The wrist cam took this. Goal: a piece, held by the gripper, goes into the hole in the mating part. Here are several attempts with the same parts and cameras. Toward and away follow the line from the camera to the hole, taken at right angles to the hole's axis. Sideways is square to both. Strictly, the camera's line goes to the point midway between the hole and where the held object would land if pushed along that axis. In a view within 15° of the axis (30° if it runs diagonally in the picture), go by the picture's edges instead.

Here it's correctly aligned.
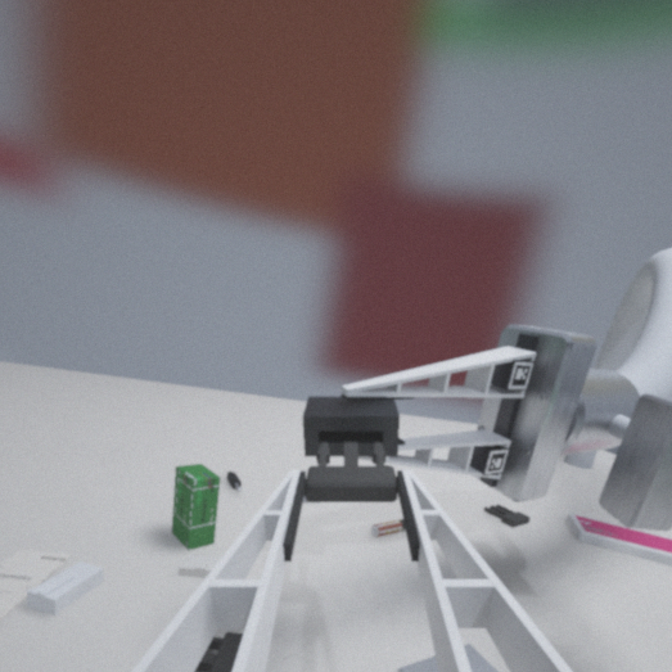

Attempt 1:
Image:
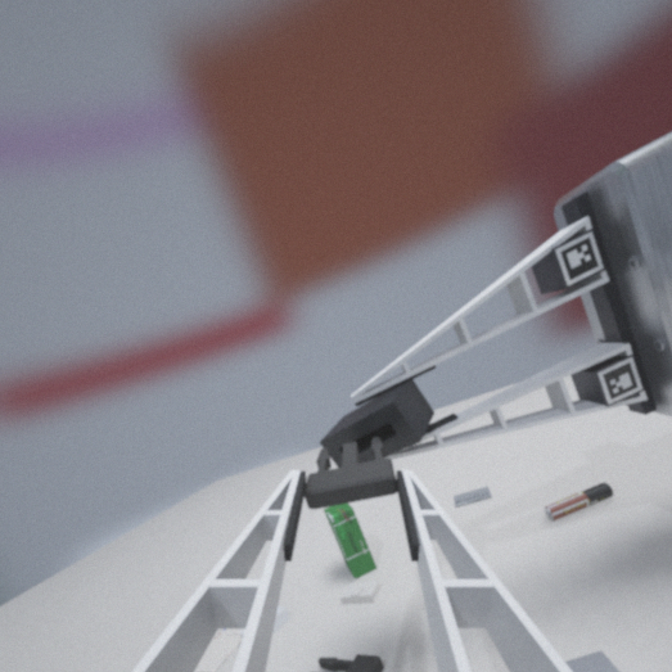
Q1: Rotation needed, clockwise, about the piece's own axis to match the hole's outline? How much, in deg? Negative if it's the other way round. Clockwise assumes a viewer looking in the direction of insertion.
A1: -24

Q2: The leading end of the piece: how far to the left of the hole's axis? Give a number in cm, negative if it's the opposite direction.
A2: +0.40

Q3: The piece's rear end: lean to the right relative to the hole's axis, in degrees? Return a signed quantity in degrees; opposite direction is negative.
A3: +16

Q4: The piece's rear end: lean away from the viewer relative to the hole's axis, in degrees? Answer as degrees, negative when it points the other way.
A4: -17

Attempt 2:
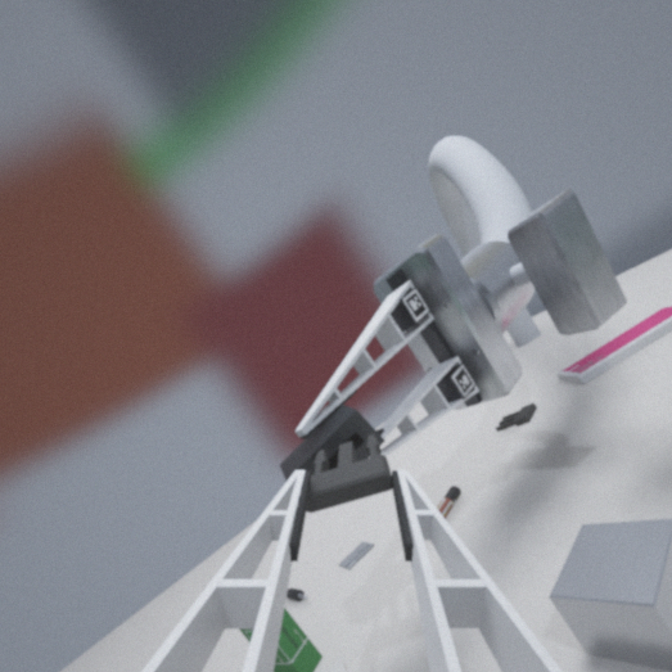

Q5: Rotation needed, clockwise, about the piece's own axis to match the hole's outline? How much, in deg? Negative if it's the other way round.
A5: -22

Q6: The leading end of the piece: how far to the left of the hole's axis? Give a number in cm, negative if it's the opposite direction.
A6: -0.35

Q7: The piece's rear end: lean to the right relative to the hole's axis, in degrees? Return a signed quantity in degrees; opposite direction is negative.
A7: -15

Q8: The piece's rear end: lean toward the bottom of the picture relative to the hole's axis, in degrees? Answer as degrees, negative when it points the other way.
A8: +14

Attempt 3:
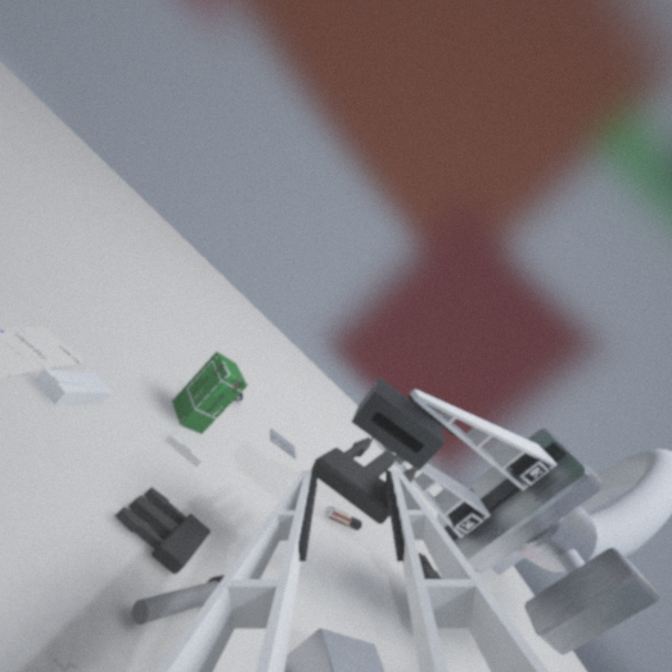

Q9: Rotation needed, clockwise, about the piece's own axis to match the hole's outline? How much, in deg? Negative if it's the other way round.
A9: +11

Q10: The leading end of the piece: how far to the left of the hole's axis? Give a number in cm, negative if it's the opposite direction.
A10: +0.19

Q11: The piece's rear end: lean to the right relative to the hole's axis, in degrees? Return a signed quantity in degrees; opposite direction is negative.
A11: -20

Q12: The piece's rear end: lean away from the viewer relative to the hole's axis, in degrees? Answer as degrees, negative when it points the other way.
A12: -2

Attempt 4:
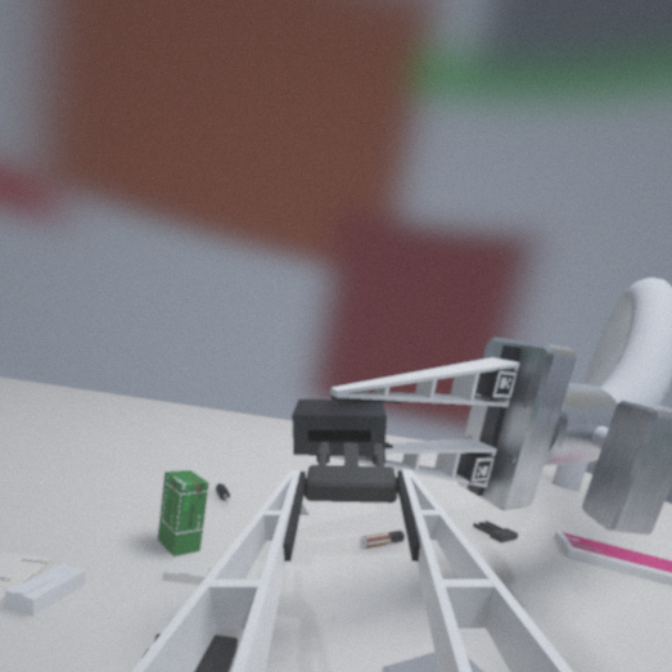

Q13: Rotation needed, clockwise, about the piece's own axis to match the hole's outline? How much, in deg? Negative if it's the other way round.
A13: 0

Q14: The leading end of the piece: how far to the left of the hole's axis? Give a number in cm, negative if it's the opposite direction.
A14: -0.52

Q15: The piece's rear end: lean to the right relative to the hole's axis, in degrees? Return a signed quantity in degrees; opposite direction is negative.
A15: -1

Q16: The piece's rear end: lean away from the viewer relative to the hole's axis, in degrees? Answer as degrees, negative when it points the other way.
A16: +4
